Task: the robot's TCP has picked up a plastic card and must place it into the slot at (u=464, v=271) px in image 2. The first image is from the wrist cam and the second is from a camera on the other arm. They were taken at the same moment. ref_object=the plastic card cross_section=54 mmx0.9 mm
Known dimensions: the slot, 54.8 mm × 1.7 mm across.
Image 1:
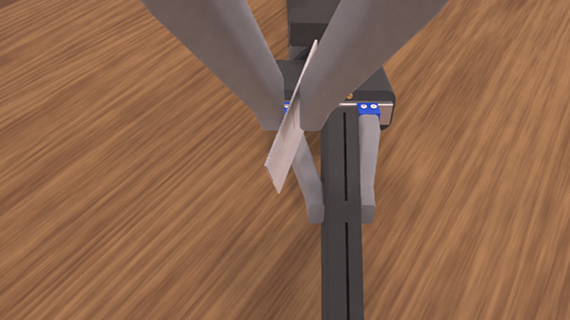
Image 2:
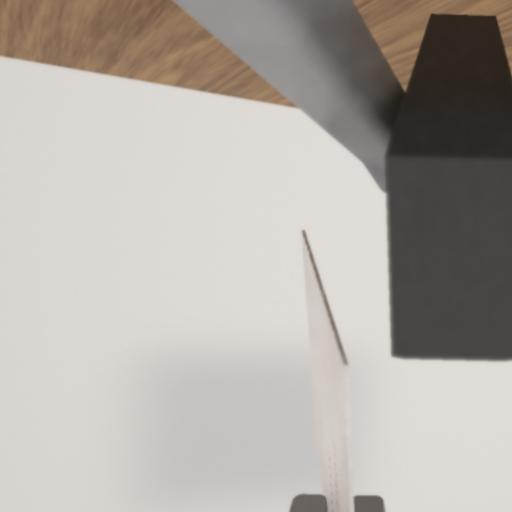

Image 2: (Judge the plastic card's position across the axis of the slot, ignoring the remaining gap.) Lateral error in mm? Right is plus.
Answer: -30.1 mm

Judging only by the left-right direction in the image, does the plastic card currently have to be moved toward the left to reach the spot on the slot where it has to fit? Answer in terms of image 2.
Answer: No

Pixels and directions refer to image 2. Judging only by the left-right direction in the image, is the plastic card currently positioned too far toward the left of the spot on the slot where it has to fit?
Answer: Yes

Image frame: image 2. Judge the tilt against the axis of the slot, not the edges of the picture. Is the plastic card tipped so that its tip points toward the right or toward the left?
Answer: Its tip points toward the right.

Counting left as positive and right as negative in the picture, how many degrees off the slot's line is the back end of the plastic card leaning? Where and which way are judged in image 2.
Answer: 2°
